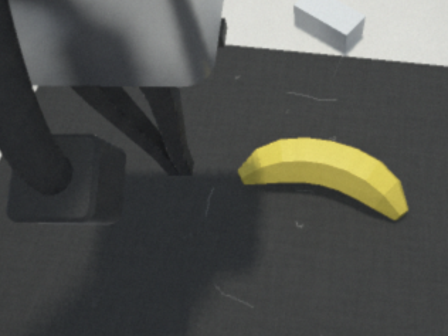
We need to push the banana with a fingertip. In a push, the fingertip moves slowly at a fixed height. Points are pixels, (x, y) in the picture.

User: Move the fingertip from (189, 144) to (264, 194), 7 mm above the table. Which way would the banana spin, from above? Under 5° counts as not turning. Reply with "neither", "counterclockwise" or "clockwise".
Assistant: counterclockwise

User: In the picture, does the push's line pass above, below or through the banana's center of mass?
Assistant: Below it

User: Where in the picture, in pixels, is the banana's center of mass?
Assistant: (325, 169)
